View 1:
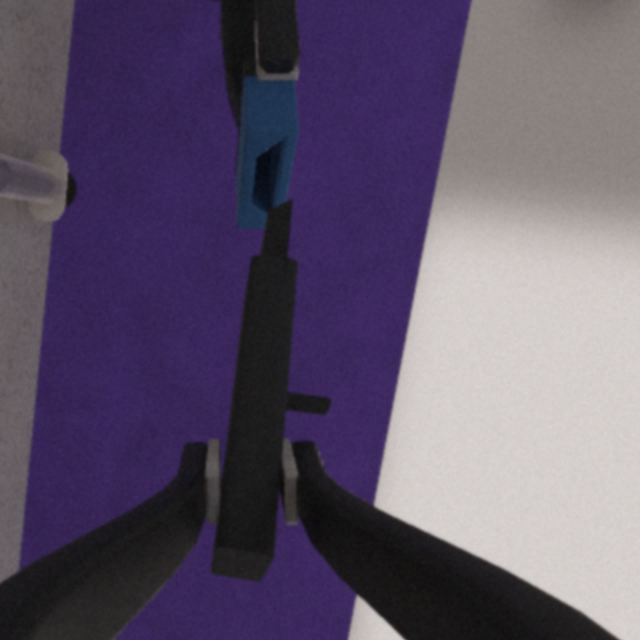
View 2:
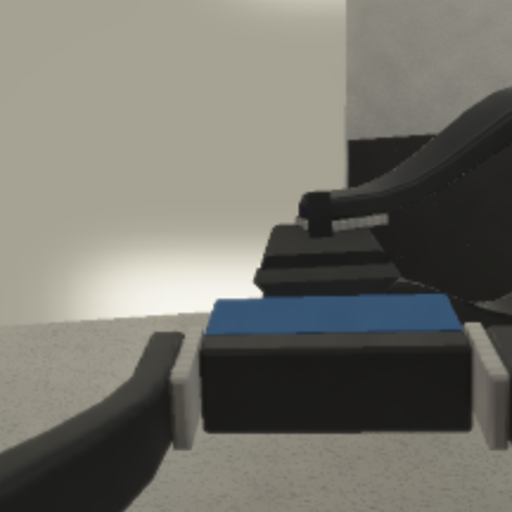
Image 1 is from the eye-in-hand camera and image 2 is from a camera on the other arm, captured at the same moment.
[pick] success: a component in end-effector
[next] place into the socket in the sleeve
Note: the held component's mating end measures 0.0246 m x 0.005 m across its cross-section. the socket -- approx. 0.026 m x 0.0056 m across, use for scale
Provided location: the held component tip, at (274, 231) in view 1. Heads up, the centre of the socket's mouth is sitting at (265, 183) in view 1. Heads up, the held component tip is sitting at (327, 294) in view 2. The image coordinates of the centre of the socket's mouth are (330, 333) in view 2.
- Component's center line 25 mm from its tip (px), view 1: (265, 320)
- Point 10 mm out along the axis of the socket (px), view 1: (266, 214)
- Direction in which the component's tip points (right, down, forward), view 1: [0.16, -0.88, 0.46]
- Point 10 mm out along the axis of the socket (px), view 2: (328, 313)
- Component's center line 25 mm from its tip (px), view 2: (323, 273)
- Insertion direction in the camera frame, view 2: [-0.12, 0.22, -0.97]
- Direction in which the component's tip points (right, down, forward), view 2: [-0.12, 0.10, -0.99]
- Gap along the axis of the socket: 15.2 mm
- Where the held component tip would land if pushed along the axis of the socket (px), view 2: (329, 323)
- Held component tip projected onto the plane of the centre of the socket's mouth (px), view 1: (271, 183)
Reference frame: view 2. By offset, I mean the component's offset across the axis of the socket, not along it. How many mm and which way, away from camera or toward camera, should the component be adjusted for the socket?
1.6 mm away from the camera.
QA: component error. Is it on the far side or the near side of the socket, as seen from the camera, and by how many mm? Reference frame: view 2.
Near side, 1.6 mm
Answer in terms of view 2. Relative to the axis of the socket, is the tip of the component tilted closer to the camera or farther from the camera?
Closer
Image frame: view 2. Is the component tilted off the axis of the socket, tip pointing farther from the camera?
No
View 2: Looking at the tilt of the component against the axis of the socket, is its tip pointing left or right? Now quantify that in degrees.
1° right
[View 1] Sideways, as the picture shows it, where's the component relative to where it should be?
Too far right
